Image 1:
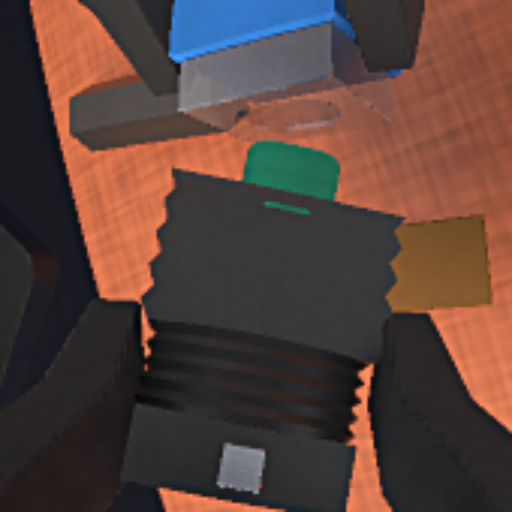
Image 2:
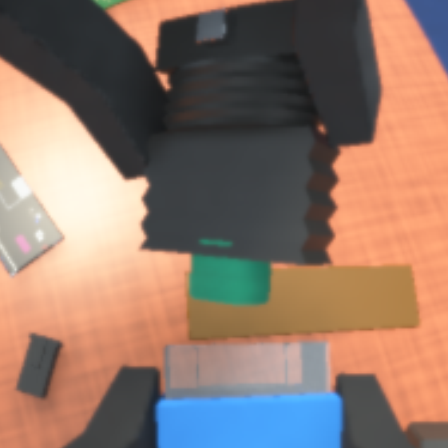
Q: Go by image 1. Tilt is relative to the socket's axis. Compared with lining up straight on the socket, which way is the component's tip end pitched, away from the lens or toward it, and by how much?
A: Away from the lens, 10°

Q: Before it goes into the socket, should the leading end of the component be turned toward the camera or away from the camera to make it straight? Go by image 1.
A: toward

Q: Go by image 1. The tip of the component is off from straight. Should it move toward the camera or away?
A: toward

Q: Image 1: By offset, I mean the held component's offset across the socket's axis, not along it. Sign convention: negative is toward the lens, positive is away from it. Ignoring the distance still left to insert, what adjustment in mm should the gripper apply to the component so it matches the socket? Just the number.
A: 3

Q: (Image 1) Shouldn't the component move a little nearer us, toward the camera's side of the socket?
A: No

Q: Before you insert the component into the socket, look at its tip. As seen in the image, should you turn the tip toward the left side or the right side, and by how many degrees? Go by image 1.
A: The left side, 10 degrees

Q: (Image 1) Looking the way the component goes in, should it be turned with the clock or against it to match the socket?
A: Against it
